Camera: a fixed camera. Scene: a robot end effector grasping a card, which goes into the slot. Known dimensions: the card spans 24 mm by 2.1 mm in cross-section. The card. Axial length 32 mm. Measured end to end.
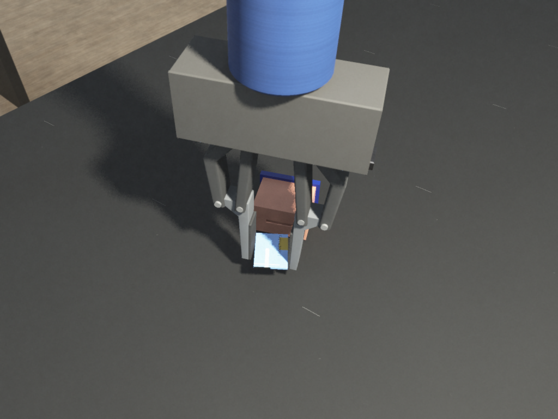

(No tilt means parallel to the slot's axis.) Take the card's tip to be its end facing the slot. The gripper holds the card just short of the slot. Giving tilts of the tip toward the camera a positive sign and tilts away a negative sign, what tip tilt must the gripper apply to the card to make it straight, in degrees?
+5°
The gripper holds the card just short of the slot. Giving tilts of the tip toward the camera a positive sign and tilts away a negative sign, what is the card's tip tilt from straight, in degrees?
-5°
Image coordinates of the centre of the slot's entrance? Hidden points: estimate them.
(281, 223)
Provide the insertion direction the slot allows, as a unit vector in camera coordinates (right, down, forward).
[0.24, -0.71, 0.66]
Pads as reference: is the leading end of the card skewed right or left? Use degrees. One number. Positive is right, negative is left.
-12
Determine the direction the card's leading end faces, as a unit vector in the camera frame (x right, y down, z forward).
[0.02, -0.71, 0.70]
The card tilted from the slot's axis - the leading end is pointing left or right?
Left
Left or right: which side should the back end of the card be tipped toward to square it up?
Left
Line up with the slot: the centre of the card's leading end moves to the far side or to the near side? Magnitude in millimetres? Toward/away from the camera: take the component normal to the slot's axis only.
Far side, 6.9 mm
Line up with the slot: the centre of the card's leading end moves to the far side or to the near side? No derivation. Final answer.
Far side
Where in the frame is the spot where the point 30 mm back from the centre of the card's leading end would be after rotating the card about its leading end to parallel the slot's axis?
(261, 265)
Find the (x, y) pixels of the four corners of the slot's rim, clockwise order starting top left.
(266, 219), (296, 225), (296, 227), (266, 221)
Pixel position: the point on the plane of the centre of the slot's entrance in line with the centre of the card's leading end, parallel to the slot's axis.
(277, 216)
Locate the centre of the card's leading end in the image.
(272, 234)
